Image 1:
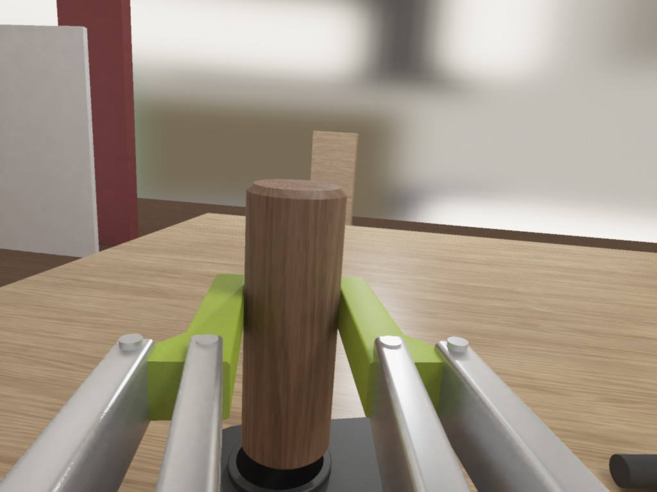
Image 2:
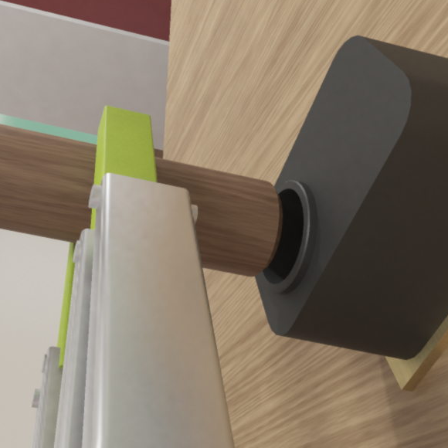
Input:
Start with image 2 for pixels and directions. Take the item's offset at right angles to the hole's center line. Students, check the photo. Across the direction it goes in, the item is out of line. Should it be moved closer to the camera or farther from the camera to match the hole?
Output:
Farther

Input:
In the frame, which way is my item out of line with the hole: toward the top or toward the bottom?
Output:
top

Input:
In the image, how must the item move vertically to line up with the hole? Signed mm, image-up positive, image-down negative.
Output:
-0.7 mm

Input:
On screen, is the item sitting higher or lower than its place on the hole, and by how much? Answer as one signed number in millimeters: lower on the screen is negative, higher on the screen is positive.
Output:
+0.7 mm
